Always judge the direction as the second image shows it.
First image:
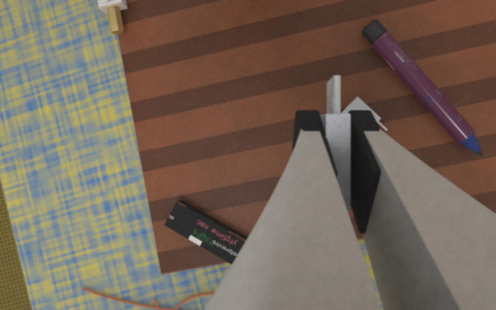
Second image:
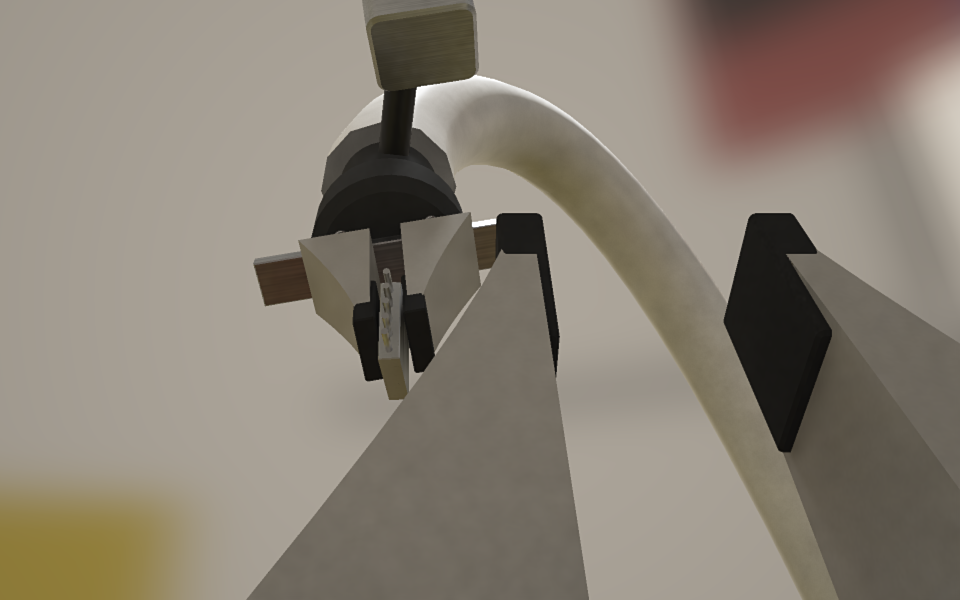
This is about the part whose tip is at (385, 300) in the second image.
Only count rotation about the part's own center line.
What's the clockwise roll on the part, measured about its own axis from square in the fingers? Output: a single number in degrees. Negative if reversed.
7

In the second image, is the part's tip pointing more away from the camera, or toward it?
Toward
